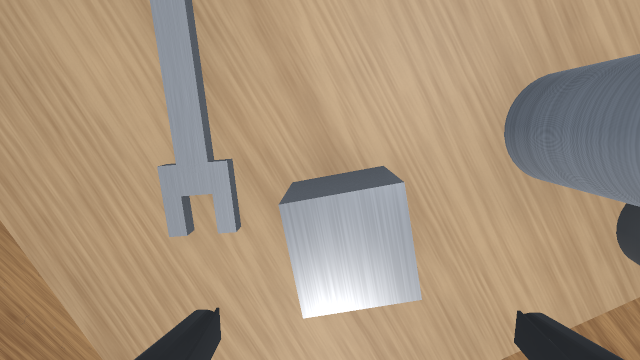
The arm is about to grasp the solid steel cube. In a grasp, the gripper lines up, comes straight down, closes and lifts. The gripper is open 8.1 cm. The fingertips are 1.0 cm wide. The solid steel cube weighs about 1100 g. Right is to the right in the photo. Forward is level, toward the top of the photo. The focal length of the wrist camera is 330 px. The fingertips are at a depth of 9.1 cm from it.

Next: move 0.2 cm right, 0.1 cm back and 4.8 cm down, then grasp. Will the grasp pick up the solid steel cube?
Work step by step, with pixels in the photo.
Open fingertips: [261, 258] and [455, 259]
Their height above the table: 5.5 cm
Way in: clear.
Between the pads: nothing. They close 0.2 cm short of it.
Answer: No

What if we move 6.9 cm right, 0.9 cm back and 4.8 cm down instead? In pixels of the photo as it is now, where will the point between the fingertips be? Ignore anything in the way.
[519, 279]

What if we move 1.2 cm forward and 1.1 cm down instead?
[362, 266]

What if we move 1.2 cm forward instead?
[366, 285]

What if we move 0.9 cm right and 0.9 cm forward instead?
[400, 295]
